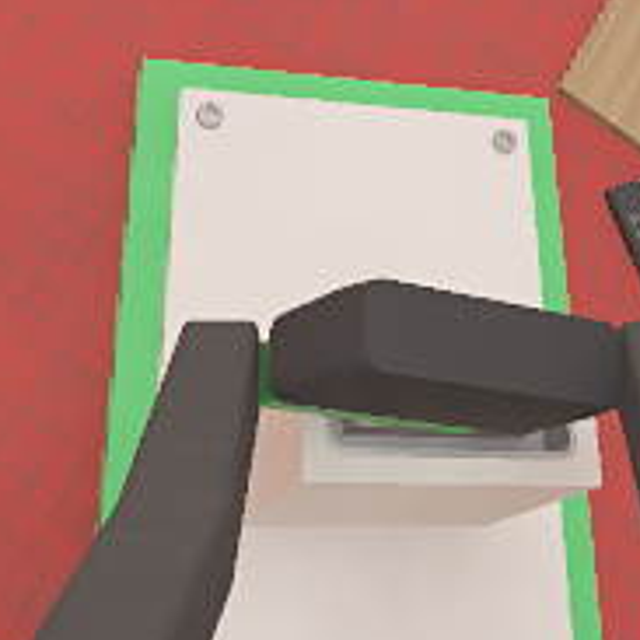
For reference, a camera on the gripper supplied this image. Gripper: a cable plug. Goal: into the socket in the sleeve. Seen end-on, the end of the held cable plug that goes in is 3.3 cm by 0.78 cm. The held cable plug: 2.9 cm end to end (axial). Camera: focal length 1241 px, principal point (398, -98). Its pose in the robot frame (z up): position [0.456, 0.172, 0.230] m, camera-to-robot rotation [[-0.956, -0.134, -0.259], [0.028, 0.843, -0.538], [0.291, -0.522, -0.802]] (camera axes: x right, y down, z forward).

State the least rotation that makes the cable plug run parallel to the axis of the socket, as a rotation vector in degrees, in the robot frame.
[1, 18, 0]
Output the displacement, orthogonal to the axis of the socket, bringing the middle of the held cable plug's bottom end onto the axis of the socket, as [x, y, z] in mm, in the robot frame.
[-14.5, 1.6, 0.0]
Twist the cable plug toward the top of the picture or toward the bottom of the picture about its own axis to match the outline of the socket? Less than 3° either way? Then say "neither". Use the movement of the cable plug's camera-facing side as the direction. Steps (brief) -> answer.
Across its leading end, its midline runs from (365, 421) to (366, 358)
Matched to the socket, that would run from (365, 421) to (365, 358)
So it's rolled about 2° toward the top of the picture
Final answer: neither
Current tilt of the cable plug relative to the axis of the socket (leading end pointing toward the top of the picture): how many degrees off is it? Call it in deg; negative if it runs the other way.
0
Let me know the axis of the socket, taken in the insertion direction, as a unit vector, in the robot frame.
[0.00, 0.00, -1.00]
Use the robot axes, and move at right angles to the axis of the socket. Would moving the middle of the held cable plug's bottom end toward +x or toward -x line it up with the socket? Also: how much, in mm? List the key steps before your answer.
Move to the right ≈ 14.5 mm, along [-1.00, 0.03, 0.00]
Move toward the bottom of the picture ≈ 1.2 mm, along [0.03, 1.00, 0.00]
x: 14.5 × -1.0 + 1.2 × 0.03 = -14.5 mm
Final answer: 14.5 mm -x
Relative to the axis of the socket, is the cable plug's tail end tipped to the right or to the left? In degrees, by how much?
18° right
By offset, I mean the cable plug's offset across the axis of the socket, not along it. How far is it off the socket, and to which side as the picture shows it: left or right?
14.5 mm to the left
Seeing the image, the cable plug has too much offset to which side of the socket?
The left
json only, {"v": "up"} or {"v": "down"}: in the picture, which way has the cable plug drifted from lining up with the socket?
{"v": "up"}
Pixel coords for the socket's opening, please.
(453, 416)
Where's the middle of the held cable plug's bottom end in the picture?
(365, 389)
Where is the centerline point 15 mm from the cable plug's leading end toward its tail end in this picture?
(433, 367)
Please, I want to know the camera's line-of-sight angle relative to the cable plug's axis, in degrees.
35
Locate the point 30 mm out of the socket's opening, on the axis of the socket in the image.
(537, 367)
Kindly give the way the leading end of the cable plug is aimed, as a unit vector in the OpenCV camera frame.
[-0.57, 0.45, 0.69]
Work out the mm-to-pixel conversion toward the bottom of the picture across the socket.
7.8
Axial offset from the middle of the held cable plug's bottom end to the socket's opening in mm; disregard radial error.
7.2 mm
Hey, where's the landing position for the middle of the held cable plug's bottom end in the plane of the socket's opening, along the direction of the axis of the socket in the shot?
(351, 400)
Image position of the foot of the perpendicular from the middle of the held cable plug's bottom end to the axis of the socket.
(471, 405)
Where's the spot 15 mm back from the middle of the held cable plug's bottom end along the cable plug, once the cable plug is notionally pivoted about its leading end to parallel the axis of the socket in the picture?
(399, 363)
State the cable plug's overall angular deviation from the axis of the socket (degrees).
18
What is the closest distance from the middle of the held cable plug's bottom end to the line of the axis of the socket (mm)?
14.6
